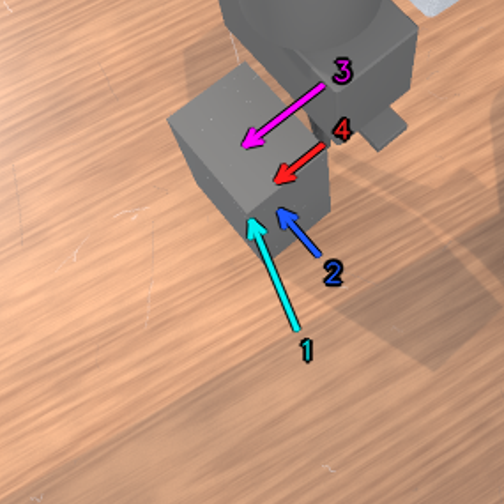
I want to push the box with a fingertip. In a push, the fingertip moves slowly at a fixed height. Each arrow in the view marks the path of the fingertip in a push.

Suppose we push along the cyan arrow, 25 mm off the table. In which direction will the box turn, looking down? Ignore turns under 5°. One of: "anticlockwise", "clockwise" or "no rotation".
clockwise

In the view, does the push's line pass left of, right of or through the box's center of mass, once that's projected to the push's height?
Left of it

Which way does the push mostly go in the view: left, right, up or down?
up

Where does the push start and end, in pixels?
From (296, 329) to (251, 221)
